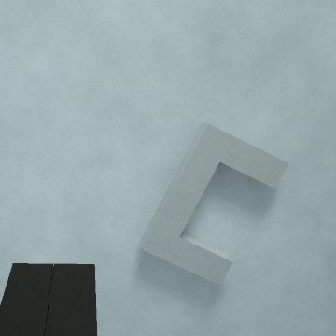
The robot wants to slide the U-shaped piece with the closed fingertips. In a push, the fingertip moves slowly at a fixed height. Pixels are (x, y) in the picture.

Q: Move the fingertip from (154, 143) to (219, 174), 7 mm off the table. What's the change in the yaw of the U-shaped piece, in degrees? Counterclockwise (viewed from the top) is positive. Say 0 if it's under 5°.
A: -34
